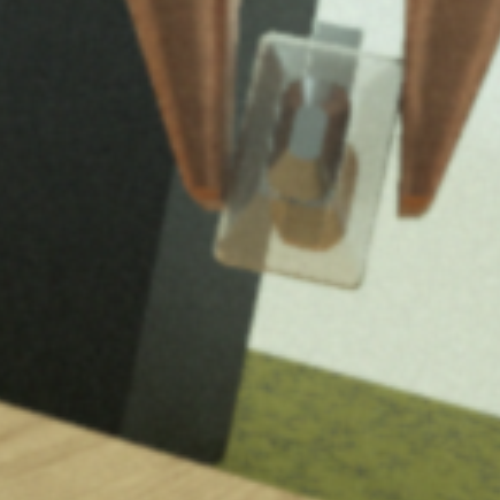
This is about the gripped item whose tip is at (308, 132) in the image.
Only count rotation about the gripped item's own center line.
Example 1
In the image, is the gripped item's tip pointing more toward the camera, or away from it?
toward
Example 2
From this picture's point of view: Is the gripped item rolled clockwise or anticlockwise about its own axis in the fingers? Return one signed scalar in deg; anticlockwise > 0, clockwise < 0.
-10
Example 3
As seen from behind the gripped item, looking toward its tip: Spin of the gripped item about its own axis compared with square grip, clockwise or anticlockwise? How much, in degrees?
anticlockwise, 10°
